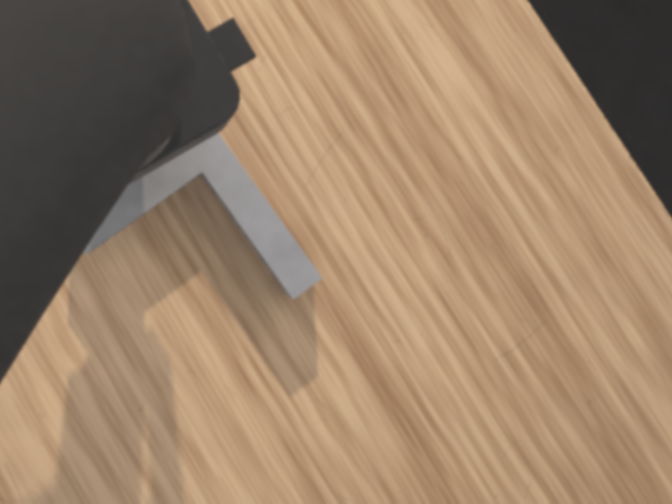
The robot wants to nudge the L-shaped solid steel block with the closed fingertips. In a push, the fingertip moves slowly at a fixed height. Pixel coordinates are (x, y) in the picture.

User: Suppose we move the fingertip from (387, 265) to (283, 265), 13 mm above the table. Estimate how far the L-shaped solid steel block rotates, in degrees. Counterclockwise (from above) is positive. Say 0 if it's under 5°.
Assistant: -15

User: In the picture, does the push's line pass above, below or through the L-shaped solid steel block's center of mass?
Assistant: Below it

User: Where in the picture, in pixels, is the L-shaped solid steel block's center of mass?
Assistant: (199, 205)

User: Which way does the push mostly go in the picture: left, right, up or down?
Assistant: left
